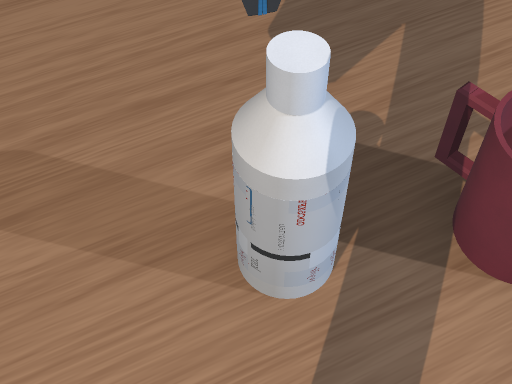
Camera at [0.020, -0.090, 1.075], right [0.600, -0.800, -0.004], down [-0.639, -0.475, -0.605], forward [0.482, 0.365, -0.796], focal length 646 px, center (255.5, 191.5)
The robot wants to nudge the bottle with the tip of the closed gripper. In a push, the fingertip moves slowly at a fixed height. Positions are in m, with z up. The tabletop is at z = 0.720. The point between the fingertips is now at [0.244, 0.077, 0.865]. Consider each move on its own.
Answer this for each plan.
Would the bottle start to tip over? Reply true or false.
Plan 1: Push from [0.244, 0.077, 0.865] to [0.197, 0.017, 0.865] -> true
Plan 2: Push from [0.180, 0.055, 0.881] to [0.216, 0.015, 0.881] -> true
